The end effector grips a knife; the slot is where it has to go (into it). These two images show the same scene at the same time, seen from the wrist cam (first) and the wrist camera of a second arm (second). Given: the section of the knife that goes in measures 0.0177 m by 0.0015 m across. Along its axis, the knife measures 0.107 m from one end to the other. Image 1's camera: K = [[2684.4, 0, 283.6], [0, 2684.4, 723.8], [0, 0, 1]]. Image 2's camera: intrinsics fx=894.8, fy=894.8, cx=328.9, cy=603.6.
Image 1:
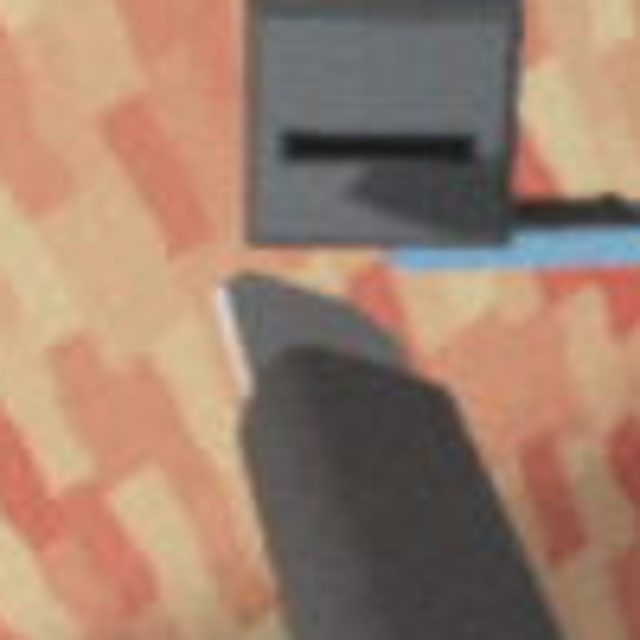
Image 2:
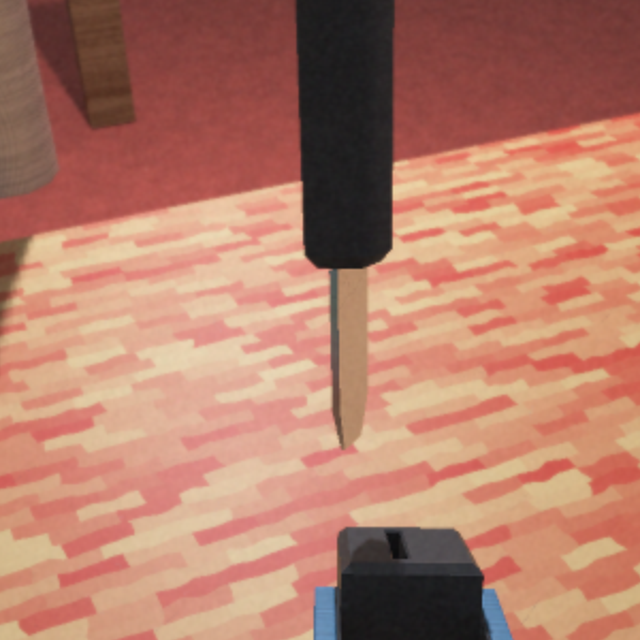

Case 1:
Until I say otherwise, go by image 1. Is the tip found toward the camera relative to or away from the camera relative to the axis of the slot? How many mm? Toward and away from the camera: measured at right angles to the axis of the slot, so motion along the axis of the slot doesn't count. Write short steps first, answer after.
Image 1: tip at [297, 287], slot at [379, 148]
Image 2: tip at [351, 442], slot at [396, 543]
Let g be the gap along the axis, d the offset away from image 1's camera, and s the offset to the right in image 1
s ≈ -9.4 mm
In image 1 it looks 11.1 mm out along the axis: 0.27 g + 0.96 d + 0.06 s = 11.1
In image 2 it looks 18.7 mm out along the axis: 0.96 g - 0.06 d - 0.27 s = 18.7
Solving: g = 17.3 mm, d = 7.3 mm
Final answer: away, 7.3 mm
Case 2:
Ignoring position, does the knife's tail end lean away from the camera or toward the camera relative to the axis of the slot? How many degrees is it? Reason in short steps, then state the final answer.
If it were straight, the knife would be seen about 18° from end-on
It's seen about 22° from end-on
Its tail end leans 22 - 18 = 4° away from the camera, so its tip points toward the camera
Final answer: away, 4 degrees
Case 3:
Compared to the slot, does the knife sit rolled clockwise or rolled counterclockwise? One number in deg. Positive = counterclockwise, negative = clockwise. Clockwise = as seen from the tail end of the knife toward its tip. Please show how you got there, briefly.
Across its tip, its midline runs from [245, 271] to [348, 303]
Matched to the slot, that would run from [241, 288] to [352, 286]
So it's rolled about 19° clockwise
Final answer: -19
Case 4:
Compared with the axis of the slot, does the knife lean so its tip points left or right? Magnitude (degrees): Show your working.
Tip at [297, 287]
50 mm back along its center line: [379, 513]
If it were straight, that would be at [310, 490]
The difference has a component of 66.3 px right
At about 12.87 px/mm, that's 66.3 / 12.87 = 5.2 mm
Its tail end leans asin(5.2 / 50) = 6° that way, so its tip points left
Final answer: left, 6 degrees
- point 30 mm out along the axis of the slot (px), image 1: [395, 239]
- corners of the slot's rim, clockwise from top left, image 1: [284, 133], [476, 136], [474, 163], [283, 161]
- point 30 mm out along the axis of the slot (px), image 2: [403, 379]
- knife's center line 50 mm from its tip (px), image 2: [347, 145]
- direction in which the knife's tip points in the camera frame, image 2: [0.02, 0.90, 0.44]
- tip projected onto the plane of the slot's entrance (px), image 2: [349, 531]
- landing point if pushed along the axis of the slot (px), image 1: [293, 232]
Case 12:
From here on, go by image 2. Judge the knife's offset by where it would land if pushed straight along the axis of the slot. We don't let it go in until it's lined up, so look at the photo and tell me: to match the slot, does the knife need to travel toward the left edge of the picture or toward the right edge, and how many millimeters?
Toward the right edge, 9.2 mm
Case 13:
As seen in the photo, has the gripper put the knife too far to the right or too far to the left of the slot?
It has put it too far to the left.
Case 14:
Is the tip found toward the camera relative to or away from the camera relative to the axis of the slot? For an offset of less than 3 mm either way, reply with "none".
away
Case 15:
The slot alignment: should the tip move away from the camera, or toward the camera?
toward
